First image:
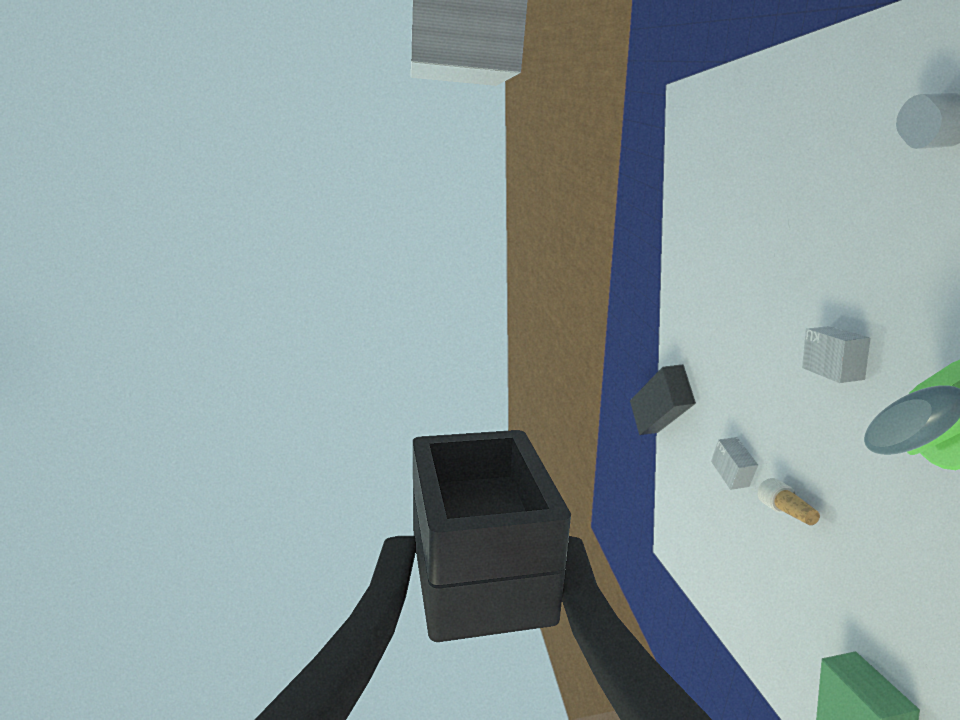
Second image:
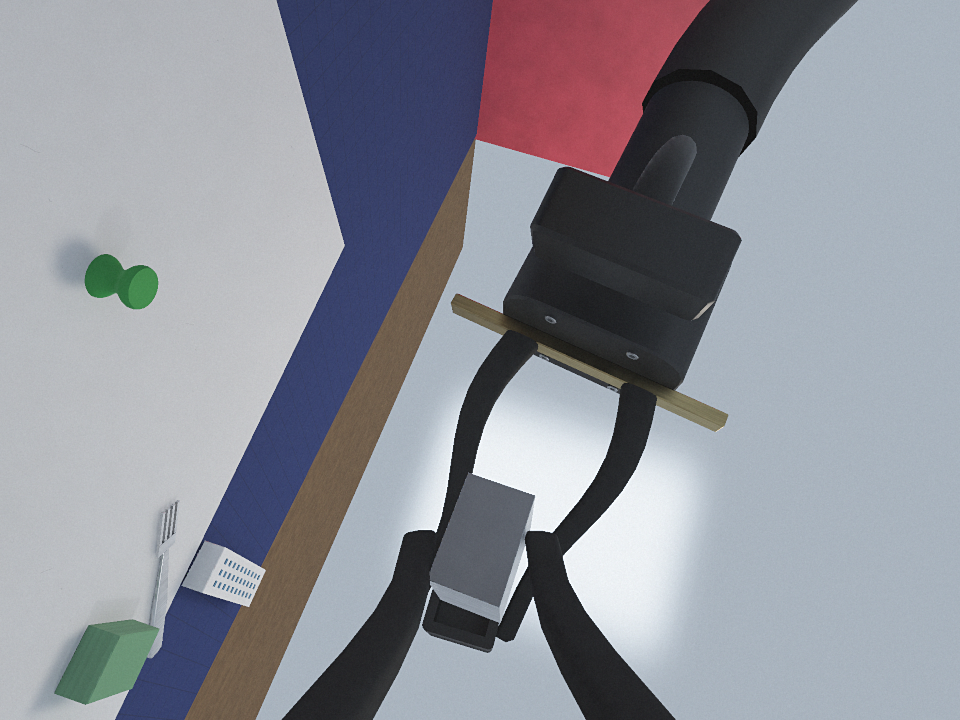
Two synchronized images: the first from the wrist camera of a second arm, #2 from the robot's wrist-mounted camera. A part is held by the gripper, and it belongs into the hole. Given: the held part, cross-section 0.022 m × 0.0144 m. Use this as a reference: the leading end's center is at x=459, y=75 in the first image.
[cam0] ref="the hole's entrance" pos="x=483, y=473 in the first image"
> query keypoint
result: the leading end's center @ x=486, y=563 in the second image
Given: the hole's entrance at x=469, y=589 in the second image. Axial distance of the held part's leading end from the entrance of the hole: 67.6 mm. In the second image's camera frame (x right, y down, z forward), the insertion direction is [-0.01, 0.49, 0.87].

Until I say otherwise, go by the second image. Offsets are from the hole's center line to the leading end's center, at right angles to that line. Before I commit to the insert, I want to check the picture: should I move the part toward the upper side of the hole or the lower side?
Move it toward the upper side in the picture.
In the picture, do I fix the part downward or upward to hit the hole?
Fix it upward in the picture.
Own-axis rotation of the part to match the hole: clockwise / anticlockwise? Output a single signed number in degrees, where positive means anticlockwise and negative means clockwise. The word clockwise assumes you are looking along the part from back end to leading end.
5
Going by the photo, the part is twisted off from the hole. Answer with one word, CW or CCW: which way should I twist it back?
CCW
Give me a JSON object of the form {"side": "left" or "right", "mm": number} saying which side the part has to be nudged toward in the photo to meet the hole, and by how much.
{"side": "left", "mm": 5.0}
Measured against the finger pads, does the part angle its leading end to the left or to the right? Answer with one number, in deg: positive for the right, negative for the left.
2
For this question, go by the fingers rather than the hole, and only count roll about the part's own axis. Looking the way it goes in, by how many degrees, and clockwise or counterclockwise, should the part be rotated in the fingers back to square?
It should be rotated 20° counterclockwise back to square.
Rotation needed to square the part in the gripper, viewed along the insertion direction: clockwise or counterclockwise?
Counterclockwise
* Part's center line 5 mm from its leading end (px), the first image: x=461, y=37
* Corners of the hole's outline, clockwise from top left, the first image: x=429, y=443, x=512, y=437, x=549, y=509, x=447, y=518
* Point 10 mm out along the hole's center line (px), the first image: x=485, y=426
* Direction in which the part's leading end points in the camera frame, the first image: [-0.08, 0.93, 0.35]
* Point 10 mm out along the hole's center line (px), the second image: x=469, y=584
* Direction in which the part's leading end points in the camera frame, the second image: [0.03, 0.50, 0.87]
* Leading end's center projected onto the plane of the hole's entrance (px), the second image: x=484, y=600
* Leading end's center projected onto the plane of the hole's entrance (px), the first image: x=452, y=470
